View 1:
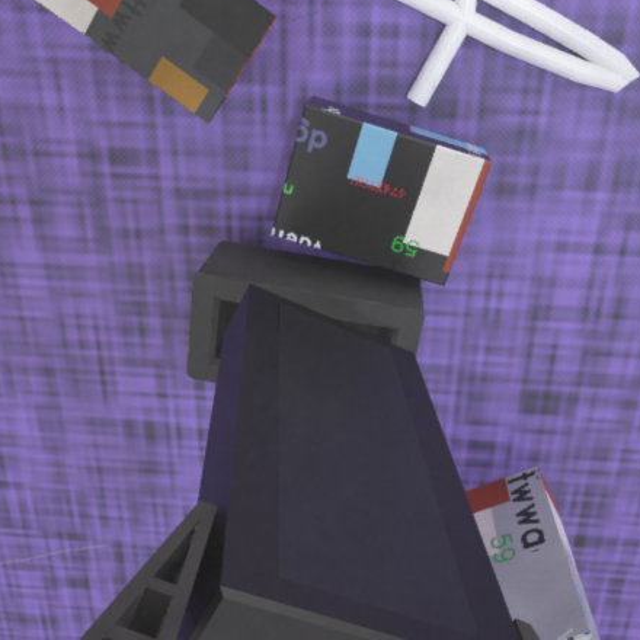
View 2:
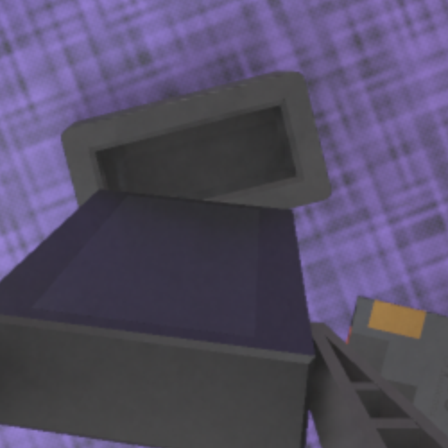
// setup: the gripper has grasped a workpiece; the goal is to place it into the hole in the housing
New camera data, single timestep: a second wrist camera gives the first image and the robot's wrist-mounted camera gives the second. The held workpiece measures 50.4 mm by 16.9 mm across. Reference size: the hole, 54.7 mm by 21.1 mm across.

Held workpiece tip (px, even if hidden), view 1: (320, 342)
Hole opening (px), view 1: (301, 346)
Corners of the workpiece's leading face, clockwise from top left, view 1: (251, 285), (409, 352), (383, 393), (228, 331)
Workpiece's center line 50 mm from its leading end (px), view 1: (334, 459)
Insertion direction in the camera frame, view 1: [0.06, -0.38, 0.92]
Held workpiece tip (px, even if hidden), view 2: (191, 230)
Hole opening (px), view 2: (196, 164)
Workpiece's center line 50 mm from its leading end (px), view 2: (169, 288)
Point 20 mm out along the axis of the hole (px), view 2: (201, 173)
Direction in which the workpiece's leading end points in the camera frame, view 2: [0.15, -0.09, 0.98]
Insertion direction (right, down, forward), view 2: [0.00, -0.05, 1.00]
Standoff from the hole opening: 20.5 mm
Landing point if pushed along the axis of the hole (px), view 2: (187, 215)
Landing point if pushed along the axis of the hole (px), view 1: (327, 310)
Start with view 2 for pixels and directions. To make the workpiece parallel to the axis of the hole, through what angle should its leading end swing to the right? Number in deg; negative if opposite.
-9
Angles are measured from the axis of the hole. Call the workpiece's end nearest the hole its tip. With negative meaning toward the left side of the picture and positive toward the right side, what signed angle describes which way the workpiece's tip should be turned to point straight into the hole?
-9°
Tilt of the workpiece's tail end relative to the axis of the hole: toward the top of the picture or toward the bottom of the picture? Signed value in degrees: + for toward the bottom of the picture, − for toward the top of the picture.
2
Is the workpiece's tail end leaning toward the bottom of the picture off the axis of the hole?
Yes
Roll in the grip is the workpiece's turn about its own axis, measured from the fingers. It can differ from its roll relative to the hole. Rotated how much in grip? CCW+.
-4°
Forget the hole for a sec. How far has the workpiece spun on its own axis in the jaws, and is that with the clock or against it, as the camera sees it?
4 degrees with the clock
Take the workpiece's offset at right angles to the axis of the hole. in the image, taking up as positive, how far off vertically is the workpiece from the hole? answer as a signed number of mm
-14.8 mm
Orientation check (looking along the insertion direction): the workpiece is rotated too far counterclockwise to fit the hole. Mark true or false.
False
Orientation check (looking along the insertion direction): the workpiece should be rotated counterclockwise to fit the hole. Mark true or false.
True
